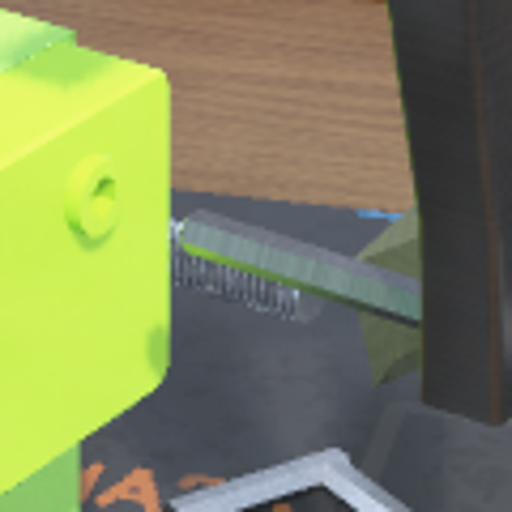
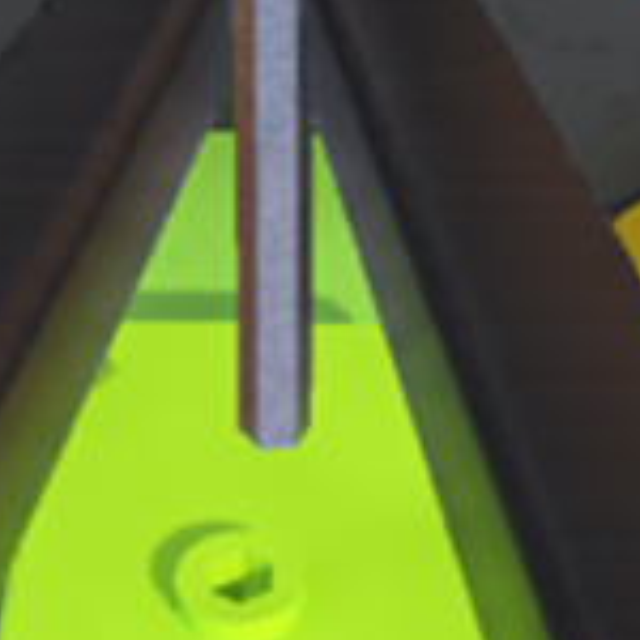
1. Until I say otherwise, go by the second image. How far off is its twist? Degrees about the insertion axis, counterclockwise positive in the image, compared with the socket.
-23

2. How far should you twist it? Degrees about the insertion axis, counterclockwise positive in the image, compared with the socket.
+23

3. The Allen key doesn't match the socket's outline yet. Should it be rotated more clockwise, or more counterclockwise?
It should be rotated more counterclockwise.

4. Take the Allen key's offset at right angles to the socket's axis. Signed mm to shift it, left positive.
3 mm

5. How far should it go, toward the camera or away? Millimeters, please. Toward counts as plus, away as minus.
-1 mm
